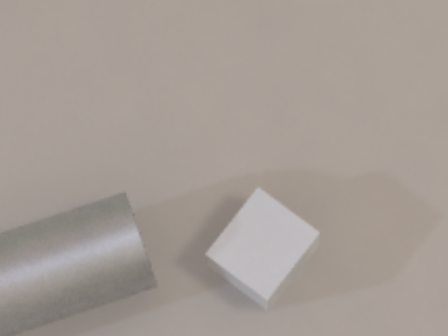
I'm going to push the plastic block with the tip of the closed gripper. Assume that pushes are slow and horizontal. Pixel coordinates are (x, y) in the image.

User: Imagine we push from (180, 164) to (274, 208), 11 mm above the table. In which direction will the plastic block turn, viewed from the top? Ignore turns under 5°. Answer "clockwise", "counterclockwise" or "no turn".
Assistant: clockwise
